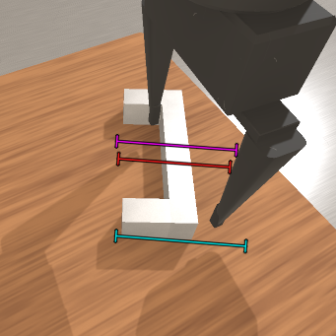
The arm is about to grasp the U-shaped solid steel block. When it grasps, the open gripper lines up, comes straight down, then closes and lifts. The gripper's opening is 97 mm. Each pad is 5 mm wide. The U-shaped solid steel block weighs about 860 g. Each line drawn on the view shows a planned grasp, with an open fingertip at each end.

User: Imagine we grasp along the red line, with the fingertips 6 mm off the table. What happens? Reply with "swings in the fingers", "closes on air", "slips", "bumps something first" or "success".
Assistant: success
